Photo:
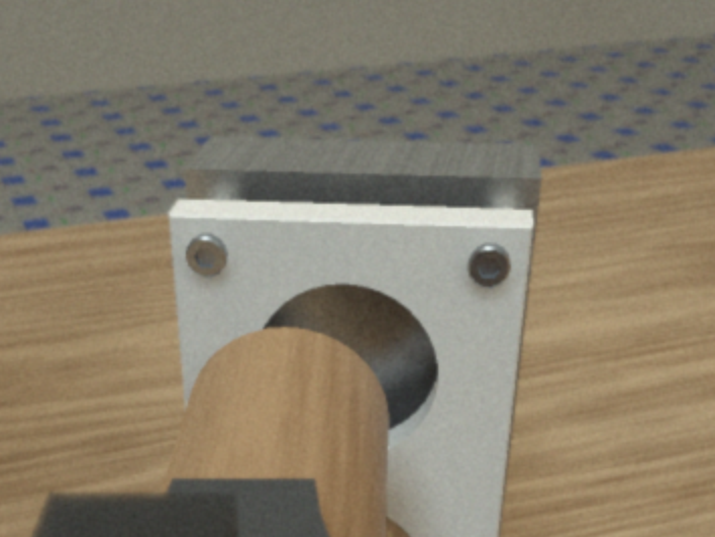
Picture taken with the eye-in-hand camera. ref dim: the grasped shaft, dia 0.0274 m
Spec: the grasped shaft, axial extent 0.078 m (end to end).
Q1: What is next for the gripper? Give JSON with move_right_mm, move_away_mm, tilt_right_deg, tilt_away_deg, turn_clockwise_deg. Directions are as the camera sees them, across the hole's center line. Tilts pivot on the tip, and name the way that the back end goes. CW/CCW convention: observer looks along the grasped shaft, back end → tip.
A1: {"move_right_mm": 6.1, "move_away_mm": 1.7, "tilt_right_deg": -5, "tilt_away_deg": -2, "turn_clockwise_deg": 0}
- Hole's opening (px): (344, 375)
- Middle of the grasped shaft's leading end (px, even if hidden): (289, 413)
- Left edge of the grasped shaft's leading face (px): (207, 391)
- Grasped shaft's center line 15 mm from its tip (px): (279, 472)
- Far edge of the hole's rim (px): (320, 453)
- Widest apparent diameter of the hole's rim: 186 px
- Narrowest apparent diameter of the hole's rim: 171 px
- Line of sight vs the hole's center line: 26°
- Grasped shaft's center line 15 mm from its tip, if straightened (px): (271, 466)
